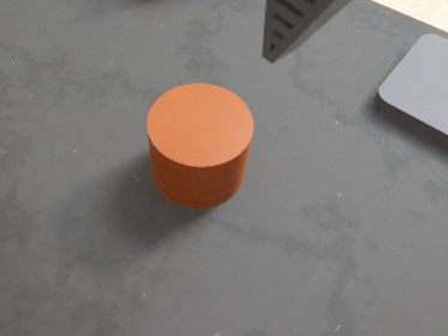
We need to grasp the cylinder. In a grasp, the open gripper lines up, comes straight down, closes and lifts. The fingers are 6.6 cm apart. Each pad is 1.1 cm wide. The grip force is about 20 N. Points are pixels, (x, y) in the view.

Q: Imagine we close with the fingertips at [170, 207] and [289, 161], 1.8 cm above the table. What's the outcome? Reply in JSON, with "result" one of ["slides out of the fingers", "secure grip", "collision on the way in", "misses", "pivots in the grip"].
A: {"result": "slides out of the fingers"}
